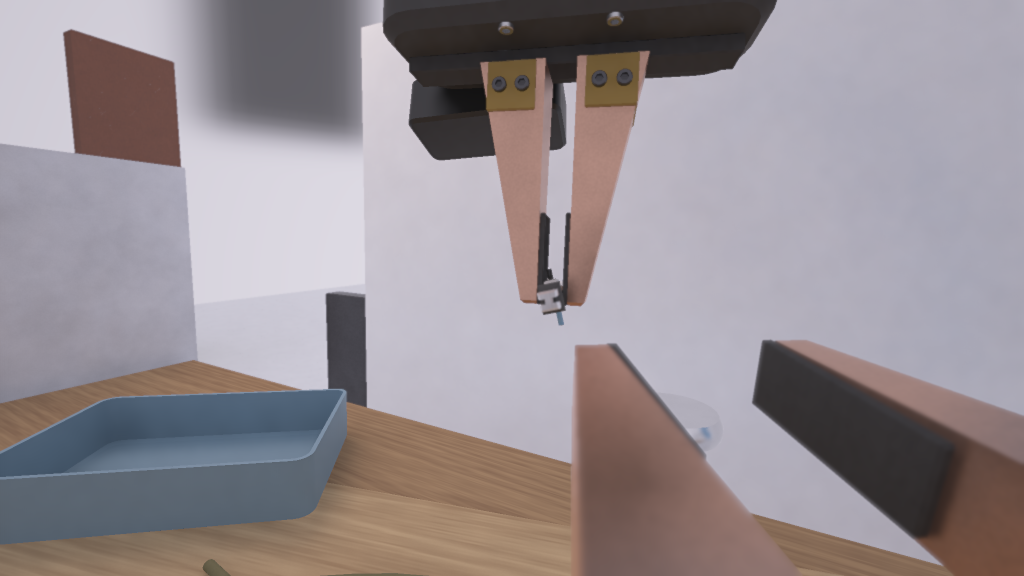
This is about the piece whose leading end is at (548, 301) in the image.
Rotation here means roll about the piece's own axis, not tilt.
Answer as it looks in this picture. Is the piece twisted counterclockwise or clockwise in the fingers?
counterclockwise

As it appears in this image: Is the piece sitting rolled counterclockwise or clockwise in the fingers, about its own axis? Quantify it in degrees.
counterclockwise, 14.3°

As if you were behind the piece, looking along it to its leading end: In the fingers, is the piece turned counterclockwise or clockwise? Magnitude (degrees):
clockwise, 14.3°

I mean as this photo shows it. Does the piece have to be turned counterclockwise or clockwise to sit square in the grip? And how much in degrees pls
clockwise, 14.3°

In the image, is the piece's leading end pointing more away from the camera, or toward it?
toward
